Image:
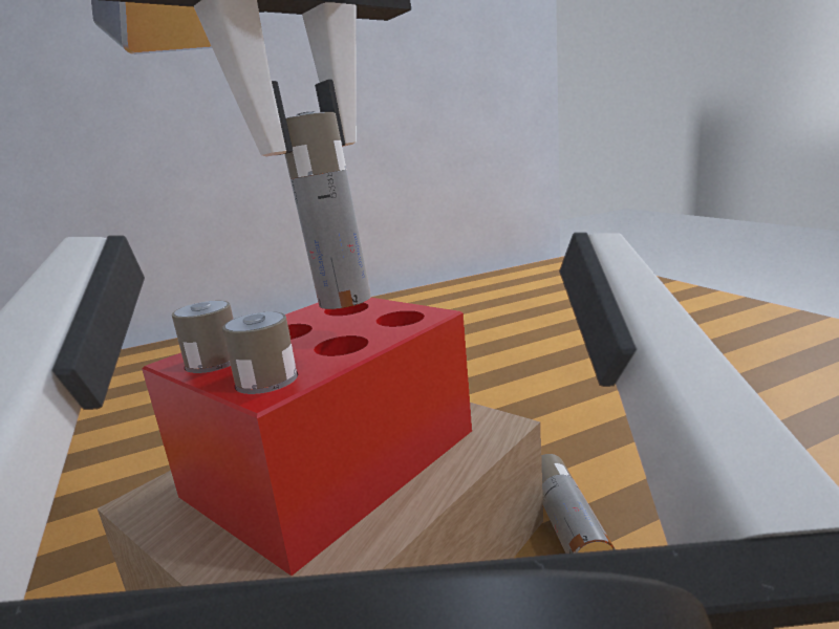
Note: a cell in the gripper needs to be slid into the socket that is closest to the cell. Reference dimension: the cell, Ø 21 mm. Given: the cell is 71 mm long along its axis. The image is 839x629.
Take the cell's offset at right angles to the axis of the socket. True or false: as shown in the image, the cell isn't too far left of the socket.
True
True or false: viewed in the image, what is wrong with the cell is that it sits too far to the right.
True
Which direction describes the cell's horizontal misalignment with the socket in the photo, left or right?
Right
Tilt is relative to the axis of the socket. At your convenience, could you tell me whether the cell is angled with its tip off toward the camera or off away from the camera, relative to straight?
Toward
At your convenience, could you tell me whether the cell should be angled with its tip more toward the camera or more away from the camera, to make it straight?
Away
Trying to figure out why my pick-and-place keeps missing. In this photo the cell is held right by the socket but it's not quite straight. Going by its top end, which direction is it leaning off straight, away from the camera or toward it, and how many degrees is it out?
Away from the camera, 2°
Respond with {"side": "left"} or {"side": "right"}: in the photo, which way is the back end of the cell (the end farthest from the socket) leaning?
{"side": "left"}
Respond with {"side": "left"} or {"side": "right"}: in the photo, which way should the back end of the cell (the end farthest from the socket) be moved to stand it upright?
{"side": "right"}
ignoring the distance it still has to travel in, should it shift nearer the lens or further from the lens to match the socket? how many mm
nearer the lens, 4 mm
